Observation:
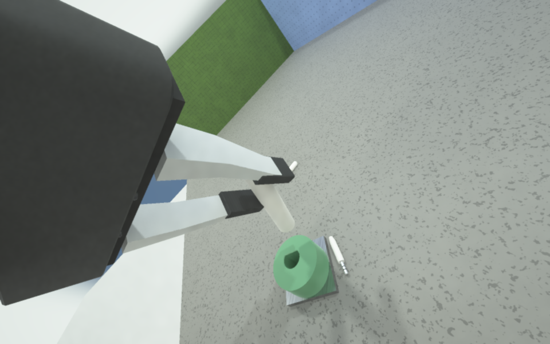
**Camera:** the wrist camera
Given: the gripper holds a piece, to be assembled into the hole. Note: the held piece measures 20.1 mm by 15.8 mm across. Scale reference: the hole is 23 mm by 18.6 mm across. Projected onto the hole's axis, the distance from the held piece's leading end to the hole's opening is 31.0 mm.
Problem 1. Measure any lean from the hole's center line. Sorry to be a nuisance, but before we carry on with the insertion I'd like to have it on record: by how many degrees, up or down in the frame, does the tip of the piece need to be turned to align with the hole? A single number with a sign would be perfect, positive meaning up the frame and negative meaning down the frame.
+10.5°
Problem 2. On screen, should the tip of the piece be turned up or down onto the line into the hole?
up
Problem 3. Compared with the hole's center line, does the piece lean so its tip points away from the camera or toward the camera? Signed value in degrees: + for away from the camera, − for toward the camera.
15.5
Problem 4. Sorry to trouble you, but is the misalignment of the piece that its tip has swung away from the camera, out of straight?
Yes
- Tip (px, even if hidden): [286, 224]
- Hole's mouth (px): [291, 258]
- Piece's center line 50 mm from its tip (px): [270, 199]
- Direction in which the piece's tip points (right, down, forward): [0.37, 0.69, 0.62]
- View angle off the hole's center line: 43.5 deg
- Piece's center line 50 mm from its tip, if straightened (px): [257, 202]
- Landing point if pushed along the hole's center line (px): [302, 236]
